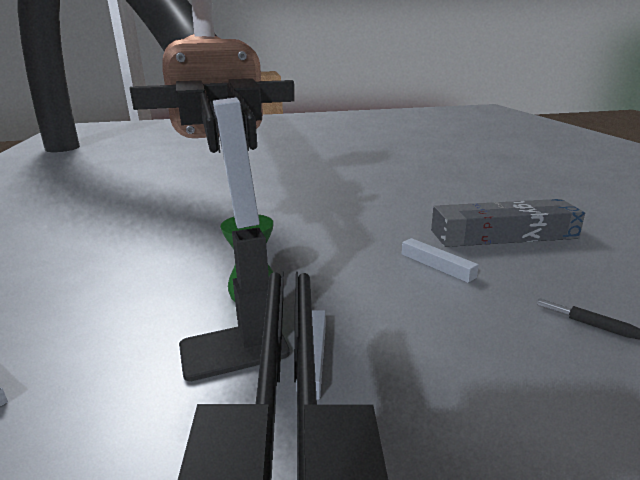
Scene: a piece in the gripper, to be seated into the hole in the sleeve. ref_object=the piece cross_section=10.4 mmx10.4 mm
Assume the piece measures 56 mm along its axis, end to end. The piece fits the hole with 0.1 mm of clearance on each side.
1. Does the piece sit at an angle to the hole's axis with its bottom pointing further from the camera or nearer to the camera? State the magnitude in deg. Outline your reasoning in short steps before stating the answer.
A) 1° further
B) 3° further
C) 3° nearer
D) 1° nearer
If it were straight, the piece would be seen about 68° from end-on
It's seen about 65° from end-on
Its rear end leans 68 - 65 = 3° nearer to the camera, so its bottom points further from the camera
Answer: B
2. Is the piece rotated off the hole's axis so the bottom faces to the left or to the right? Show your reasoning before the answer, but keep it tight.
Bottom at [247, 222]
50 mm back along its center line: [228, 116]
If it were straight, that would be at [237, 114]
The difference has a component of 8.6 px to the left
At about 2.38 px/mm, that's 8.6 / 2.38 = 3.6 mm
Its rear end leans asin(3.6 / 50) = 4° that way, so its bottom points to the right
Answer: right
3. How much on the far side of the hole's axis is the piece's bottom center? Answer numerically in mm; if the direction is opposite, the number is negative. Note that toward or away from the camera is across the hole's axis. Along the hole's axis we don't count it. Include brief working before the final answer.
Bottom at [247, 222], hole at [248, 234]
Gap along the axis ≈ 6.1 mm
Pushed straight in, it lands at [248, 234]
Its miss has a component of 0.0 px nearer to the camera
Scale that way ≈ 0.83 px/mm
Offset = 0.0 / 0.83 = 0.0 mm
Answer: 0.0
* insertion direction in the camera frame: [0.02, 0.91, 0.42]
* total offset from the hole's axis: 0.0 mm
